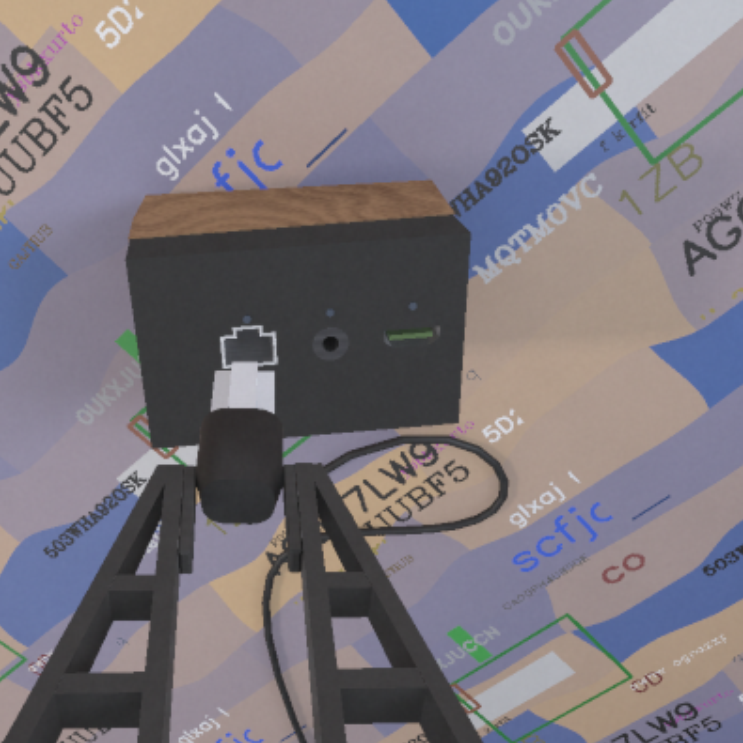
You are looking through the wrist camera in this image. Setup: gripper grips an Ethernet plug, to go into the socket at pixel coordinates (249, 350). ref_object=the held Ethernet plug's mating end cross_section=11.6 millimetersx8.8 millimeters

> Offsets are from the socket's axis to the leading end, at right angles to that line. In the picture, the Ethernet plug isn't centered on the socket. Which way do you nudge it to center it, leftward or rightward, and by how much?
Rightward, 2 mm

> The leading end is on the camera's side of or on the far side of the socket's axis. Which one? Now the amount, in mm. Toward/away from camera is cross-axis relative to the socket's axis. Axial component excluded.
14 mm to the camera's side

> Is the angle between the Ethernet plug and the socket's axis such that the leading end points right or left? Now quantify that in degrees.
6 degrees right

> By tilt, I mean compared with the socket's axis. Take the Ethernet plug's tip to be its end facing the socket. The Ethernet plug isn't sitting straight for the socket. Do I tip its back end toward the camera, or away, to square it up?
Toward

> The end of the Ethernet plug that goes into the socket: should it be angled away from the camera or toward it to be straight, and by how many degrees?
Away from the camera, 9°
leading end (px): (245, 384)
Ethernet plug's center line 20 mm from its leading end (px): (240, 451)
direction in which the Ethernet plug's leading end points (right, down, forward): [0.02, -0.60, 0.80]
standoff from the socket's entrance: 45 mm
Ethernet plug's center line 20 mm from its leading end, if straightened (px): (250, 436)
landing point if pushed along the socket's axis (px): (235, 300)
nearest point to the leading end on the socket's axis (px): (261, 442)
